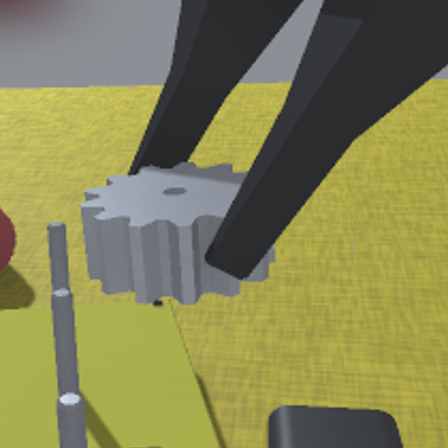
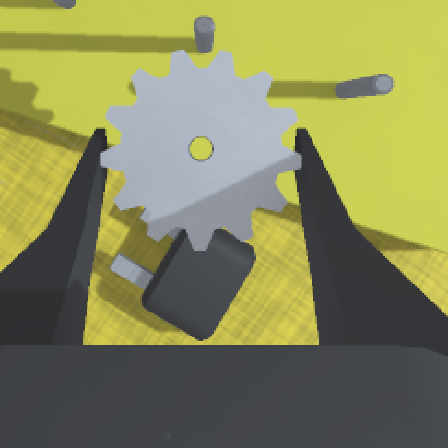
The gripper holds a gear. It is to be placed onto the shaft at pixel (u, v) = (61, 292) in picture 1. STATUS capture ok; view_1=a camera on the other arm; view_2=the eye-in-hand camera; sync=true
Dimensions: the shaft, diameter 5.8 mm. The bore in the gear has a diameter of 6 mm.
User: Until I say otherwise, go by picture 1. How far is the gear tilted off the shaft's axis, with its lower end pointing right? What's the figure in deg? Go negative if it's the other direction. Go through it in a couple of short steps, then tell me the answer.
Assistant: Lower end at (179, 264)
20 mm back along its center line: (174, 192)
If it were straight, that would be at (178, 192)
The difference has a component of 4.0 px left
At about 3.97 px/mm, that's 4.0 / 3.97 = 1.0 mm
Its top leans asin(1.0 / 20) = 3° that way, so its lower end points right
Answer: +3
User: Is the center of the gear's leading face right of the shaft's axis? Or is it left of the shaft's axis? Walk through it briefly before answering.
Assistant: Lower end at (179, 264), shaft at (61, 292)
Gap along the axis ≈ 1.4 mm
Pushed straight on, it lands at (179, 268)
Its miss has a component of 118.6 px right
Scale that way ≈ 3.85 px/mm
Offset = 118.6 / 3.85 = 30.8 mm
Answer: right
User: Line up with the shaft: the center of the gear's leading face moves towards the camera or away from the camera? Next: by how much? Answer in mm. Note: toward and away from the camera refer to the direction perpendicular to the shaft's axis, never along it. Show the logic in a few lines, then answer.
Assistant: Lower end at (179, 264), shaft at (61, 292)
Gap along the axis ≈ 1.4 mm
Pushed straight on, it lands at (179, 268)
Its miss has a component of 19.0 px away from the camera
Scale that way ≈ 1.59 px/mm
Offset = 19.0 / 1.59 = 11.9 mm
Answer: 11.9 mm towards
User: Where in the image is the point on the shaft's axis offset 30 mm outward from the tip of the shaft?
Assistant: (53, 181)
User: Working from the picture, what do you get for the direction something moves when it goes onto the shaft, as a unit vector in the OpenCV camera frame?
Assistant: [0.08, 0.91, 0.40]
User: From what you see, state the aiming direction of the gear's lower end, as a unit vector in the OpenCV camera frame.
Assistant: [0.14, 0.90, 0.41]
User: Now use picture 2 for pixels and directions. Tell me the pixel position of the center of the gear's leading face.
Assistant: (201, 148)
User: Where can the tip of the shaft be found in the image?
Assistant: (203, 25)
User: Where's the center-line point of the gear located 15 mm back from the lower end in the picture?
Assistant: (201, 148)
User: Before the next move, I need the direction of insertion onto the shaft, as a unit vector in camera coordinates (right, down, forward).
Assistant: [0.01, -0.01, 1.00]
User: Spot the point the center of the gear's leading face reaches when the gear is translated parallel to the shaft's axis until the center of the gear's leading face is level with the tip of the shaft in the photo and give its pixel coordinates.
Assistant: (201, 148)
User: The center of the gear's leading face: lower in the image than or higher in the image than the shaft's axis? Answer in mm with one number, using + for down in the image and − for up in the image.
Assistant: +33.0
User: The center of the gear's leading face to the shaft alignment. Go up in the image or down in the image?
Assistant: up
